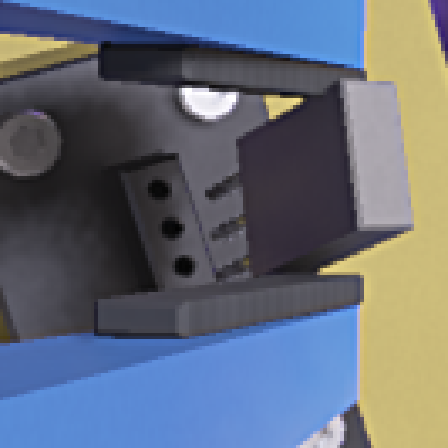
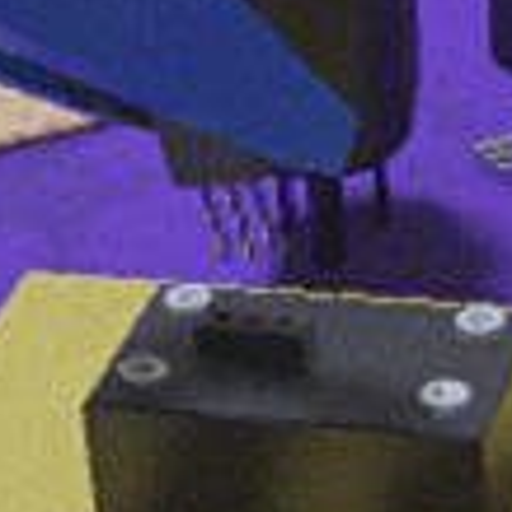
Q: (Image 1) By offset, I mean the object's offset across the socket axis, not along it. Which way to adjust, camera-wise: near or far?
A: Near.
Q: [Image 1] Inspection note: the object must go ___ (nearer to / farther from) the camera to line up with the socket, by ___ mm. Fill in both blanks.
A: Nearer to, 0.8 mm
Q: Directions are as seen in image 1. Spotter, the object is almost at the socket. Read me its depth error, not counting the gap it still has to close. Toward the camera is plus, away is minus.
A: -0.8 mm
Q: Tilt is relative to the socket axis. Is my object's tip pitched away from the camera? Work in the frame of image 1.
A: Yes.
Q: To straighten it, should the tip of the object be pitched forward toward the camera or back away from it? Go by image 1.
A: The tip should be pitched forward toward the camera.
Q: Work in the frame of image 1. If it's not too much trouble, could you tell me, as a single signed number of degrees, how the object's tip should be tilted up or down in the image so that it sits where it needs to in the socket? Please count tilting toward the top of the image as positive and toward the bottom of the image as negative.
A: +15°
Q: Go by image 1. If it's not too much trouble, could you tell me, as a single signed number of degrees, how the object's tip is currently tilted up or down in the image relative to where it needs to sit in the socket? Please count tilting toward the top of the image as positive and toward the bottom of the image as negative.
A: -15°
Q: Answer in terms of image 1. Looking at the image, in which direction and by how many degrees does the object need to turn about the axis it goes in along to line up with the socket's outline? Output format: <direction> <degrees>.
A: counterclockwise 19
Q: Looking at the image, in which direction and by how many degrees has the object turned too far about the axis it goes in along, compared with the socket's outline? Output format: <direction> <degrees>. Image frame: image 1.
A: clockwise 19
